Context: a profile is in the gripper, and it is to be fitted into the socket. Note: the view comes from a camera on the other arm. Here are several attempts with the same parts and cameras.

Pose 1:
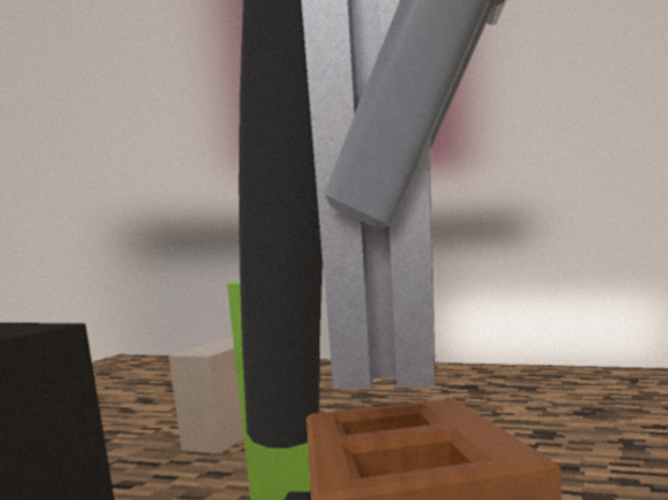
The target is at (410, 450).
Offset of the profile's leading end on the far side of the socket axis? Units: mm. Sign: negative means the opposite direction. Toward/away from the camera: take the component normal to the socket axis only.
+15

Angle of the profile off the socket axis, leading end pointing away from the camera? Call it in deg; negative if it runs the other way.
+11

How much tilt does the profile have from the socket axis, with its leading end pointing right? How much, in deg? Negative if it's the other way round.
-1

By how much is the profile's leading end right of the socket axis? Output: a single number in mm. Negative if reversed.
-3

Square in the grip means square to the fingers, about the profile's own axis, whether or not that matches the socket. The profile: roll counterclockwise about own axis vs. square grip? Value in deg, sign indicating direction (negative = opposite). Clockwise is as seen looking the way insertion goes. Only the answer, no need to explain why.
0

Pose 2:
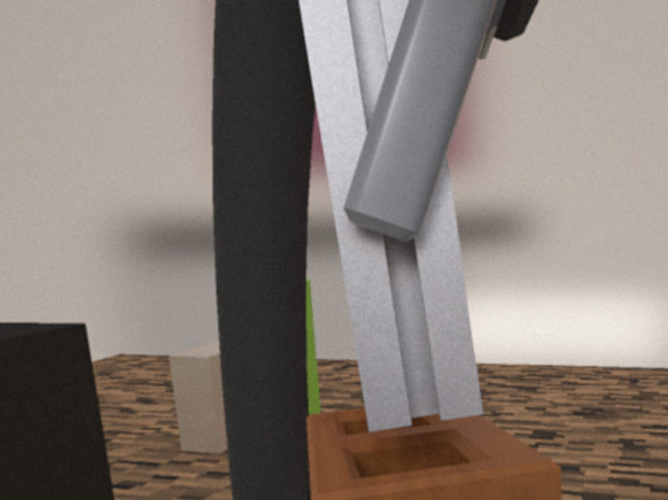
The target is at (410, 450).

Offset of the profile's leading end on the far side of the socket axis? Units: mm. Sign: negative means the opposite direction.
0

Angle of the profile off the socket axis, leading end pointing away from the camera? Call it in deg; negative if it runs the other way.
+1

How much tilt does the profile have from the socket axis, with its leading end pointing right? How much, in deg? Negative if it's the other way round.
+5

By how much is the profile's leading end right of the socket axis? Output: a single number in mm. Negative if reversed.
+3

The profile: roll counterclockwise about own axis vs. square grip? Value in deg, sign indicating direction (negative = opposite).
0

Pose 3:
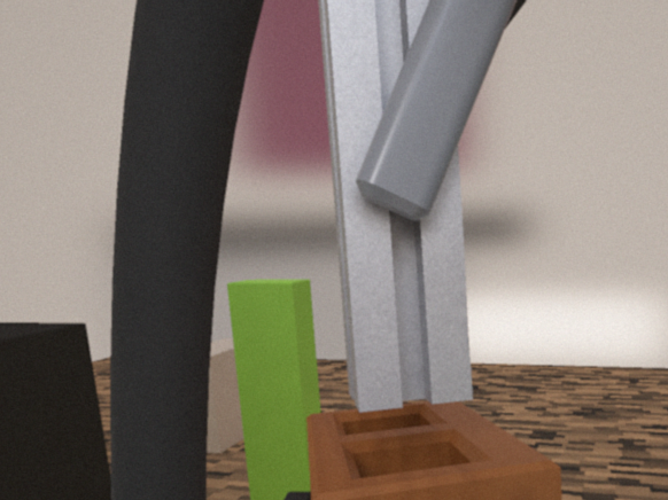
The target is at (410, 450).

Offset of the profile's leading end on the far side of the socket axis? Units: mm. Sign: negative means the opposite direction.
0

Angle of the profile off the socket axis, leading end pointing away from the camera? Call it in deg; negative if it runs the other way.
0

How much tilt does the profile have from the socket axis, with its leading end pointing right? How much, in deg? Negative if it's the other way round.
0

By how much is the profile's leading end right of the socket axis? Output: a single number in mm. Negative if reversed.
0

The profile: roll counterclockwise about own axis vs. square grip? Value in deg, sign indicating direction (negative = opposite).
0

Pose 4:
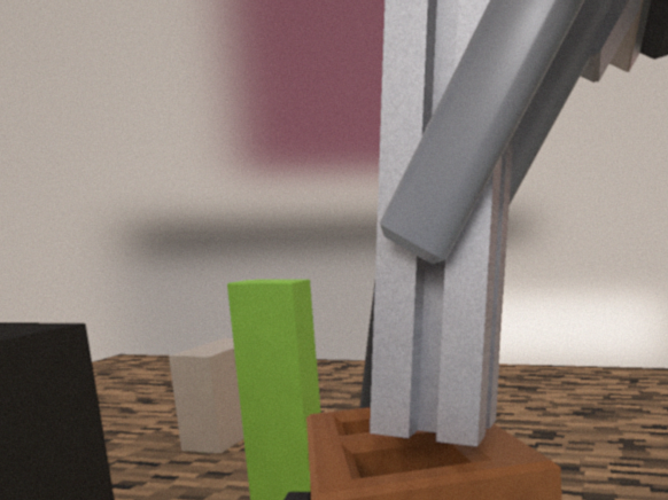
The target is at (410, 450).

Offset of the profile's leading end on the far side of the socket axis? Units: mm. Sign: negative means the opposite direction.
+2

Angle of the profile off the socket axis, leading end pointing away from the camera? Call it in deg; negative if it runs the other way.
+2

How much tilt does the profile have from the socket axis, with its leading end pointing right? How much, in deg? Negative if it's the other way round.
-6

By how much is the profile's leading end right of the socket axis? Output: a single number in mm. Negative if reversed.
+5

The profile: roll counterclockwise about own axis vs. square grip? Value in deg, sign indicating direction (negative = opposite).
0

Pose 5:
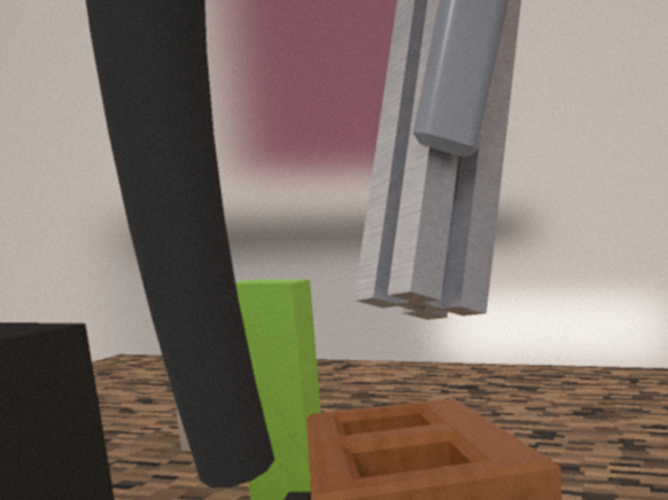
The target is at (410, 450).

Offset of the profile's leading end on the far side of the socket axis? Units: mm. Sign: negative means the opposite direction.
+13

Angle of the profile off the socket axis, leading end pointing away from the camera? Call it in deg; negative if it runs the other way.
-13

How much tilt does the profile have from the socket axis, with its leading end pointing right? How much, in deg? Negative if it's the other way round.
-11

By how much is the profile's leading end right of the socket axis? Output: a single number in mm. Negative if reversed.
+4

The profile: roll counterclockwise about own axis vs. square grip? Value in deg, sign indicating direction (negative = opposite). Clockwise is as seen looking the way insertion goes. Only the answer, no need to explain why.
+21

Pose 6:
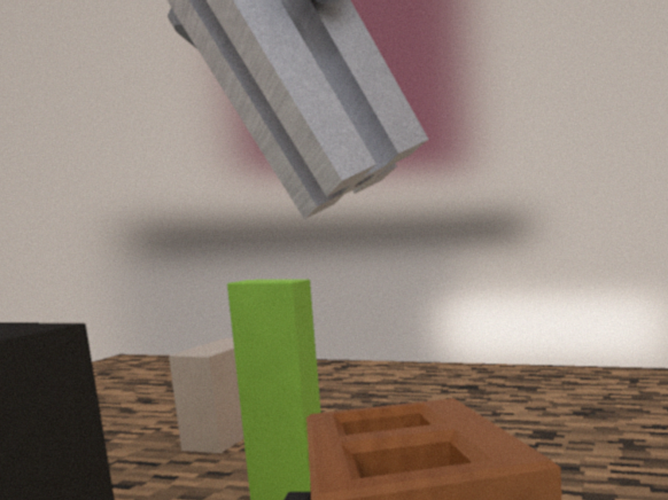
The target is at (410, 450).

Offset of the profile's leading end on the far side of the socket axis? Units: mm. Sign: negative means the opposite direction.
+3

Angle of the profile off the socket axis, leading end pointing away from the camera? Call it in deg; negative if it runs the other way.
+4

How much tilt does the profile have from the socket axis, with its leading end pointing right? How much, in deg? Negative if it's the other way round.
+28

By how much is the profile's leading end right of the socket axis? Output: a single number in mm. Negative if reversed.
-5
